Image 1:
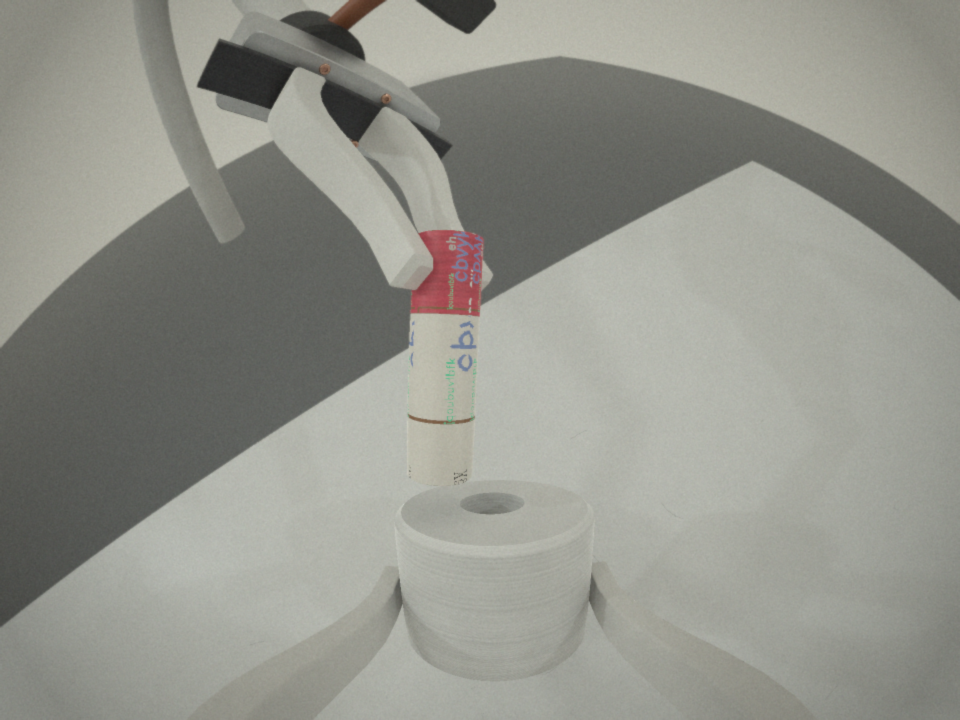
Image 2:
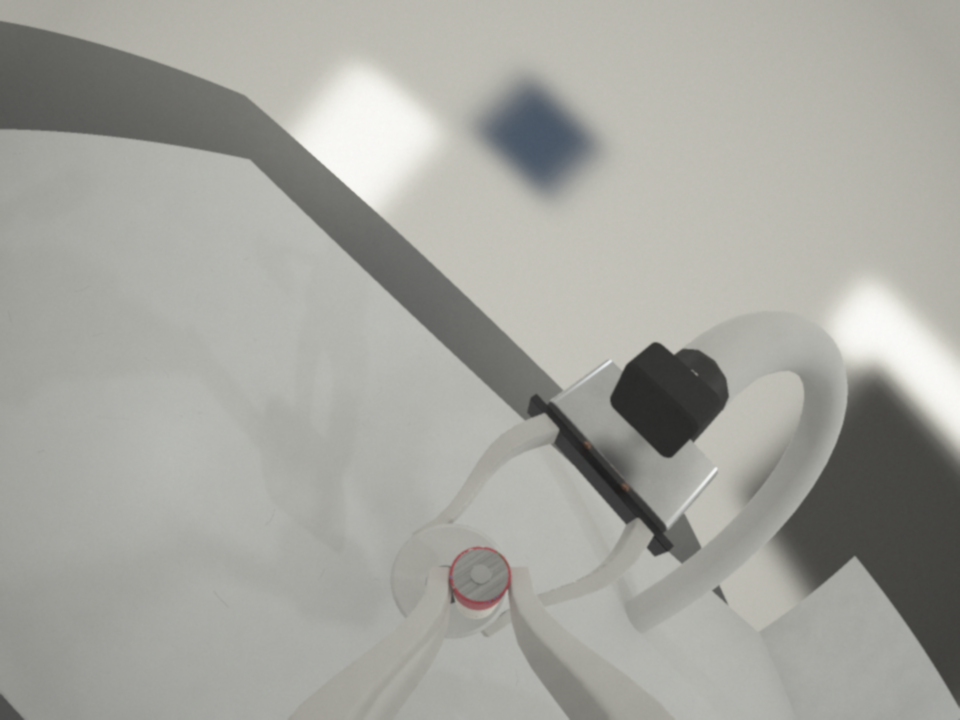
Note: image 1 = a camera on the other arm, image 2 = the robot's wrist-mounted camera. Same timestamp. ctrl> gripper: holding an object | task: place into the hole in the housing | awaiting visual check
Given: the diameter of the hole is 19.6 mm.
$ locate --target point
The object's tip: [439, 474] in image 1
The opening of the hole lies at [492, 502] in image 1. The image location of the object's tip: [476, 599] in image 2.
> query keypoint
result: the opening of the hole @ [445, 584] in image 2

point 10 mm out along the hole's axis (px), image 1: [491, 471]
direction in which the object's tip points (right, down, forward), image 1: [-0.05, 1.00, 0.08]
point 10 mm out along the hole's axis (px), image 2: [443, 583]
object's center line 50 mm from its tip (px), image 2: [479, 582]
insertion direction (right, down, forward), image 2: [-0.01, 0.57, 0.82]
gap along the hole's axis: 0.0112 m
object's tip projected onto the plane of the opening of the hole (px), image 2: [476, 599]
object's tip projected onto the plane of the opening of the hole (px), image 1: [441, 511]
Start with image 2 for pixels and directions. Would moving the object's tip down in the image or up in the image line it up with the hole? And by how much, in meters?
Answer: up, 0.0072 m
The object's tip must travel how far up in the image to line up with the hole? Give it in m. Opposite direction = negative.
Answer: 0.0072
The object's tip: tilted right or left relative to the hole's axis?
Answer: left
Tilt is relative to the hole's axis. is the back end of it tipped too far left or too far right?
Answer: right
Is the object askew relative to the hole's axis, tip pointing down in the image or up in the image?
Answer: down
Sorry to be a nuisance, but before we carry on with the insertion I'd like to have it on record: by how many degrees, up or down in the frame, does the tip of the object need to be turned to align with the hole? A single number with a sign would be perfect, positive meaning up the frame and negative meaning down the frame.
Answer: +6°
